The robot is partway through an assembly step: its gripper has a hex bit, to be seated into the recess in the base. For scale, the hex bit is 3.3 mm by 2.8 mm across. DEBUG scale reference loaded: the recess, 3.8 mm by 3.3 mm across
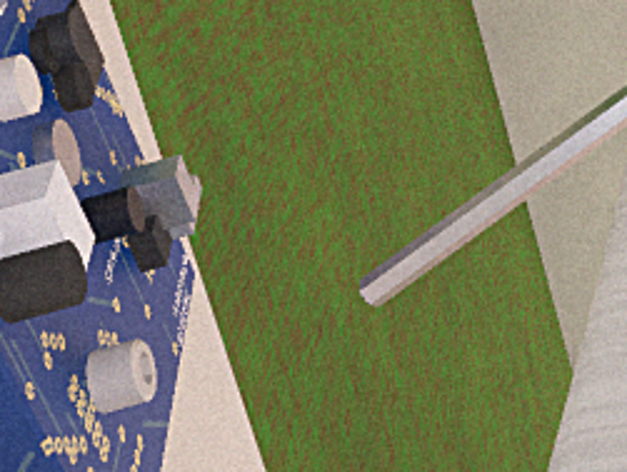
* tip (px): (367, 294)
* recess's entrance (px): (146, 368)
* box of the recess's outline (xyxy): [140, 351, 152, 385]
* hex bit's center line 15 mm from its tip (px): (487, 207)
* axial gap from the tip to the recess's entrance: 26.1 mm
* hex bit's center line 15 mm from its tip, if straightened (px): (516, 252)
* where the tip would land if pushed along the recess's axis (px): (99, 371)
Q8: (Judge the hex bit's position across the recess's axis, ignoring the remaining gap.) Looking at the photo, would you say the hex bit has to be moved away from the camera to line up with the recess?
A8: Yes
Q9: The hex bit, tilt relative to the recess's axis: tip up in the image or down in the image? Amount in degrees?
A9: 19° down
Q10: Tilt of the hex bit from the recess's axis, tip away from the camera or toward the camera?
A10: away
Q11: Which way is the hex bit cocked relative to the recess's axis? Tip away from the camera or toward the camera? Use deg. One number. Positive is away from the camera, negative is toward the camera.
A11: +16
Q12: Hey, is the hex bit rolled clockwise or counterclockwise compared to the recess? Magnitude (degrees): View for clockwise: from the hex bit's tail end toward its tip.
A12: Can't tell exactly from this view: probably between 4° clockwise and 31° counterclockwise. I'd look again from closer, or from another side.
